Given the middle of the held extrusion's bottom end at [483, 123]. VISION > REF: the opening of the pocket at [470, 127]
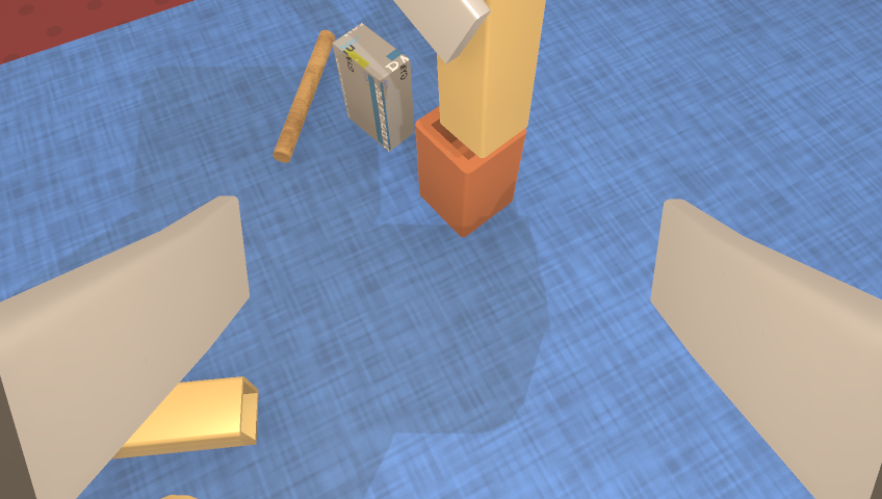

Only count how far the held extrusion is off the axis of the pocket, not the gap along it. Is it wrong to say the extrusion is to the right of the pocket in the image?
No
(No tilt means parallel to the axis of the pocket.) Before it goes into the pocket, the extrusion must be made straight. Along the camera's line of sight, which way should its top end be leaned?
Toward the camera
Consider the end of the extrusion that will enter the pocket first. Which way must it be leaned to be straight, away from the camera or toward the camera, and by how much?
Away from the camera, 2°
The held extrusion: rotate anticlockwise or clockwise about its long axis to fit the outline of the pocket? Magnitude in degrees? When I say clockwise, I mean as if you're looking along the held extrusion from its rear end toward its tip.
clockwise, 1°
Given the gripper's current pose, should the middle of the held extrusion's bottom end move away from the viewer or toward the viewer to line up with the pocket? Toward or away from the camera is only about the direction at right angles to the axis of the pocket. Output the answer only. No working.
away
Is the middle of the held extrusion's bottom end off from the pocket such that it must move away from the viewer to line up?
yes
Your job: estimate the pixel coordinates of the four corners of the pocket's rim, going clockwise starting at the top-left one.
[430, 124], [473, 96], [511, 129], [468, 160]
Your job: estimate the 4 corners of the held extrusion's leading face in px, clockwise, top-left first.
[438, 121], [485, 89], [529, 124], [482, 159]
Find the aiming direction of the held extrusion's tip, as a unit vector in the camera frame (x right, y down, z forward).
[0.03, 0.48, 0.87]
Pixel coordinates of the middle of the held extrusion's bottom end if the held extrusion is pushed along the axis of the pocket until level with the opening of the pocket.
[478, 174]
